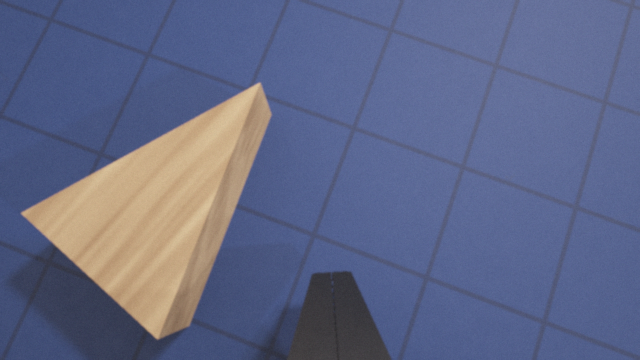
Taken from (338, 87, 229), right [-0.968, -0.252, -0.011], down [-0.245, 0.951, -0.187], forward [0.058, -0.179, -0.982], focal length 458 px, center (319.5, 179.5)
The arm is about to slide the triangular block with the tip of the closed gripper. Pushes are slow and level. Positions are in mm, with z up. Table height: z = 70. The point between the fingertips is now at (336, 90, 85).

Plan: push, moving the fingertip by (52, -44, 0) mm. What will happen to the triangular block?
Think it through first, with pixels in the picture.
The push goes from (331, 276) to (213, 103).
In the picture, it goes mostly up.
The center of mass is at (165, 213).
The push's line passes right of the center of mass.
Pushing up, right of the center of mass, turns it counterclockwise.
Answer: It slides, and turns counterclockwise by about 30° (seen from above).
